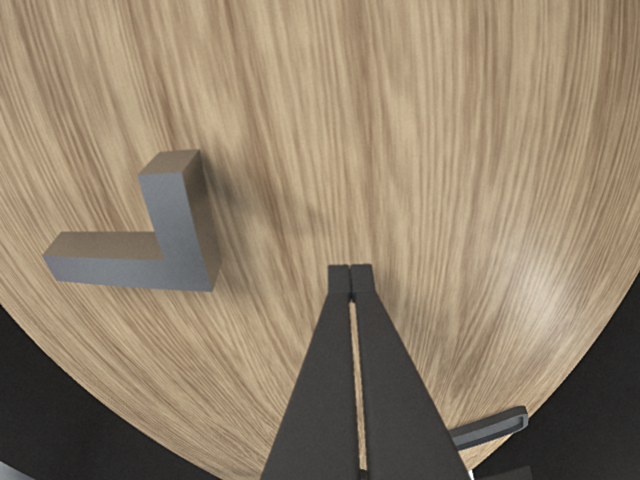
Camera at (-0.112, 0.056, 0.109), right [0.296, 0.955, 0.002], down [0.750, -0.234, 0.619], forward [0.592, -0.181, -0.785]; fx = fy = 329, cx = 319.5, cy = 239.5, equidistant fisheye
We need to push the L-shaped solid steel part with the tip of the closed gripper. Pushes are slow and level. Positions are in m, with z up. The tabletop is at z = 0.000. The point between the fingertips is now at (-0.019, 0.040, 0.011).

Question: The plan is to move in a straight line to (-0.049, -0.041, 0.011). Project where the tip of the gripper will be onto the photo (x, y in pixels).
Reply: (150, 260)

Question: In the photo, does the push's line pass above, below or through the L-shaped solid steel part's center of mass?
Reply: Below it

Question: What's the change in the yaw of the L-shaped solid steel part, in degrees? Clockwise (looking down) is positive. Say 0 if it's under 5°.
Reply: 10
